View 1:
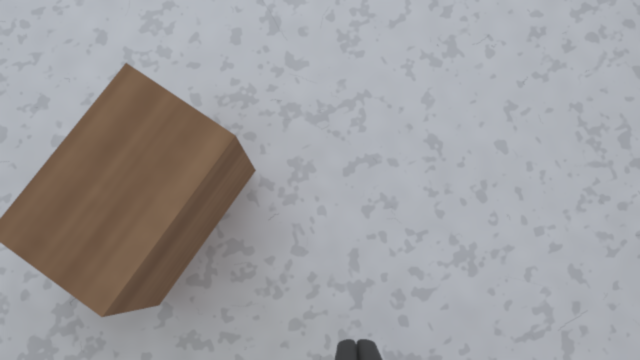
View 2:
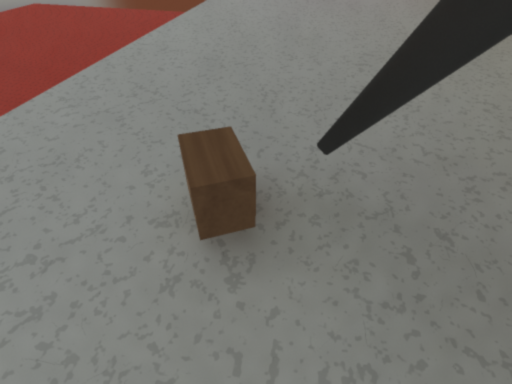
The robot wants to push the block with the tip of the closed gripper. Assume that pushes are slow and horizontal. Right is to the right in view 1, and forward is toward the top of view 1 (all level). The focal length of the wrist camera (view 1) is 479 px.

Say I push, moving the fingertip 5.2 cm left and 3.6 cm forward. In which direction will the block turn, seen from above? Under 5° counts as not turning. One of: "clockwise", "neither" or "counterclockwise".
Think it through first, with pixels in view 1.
The push goes from [355, 352] to [155, 208].
In view 1, it goes mostly left.
The center of mass is at [144, 196]. Projected to the push's height, it's at [130, 190].
The push's line passes through the center of mass.
Pushing left, through the center of mass, slides it with almost no turn.
Answer: neither
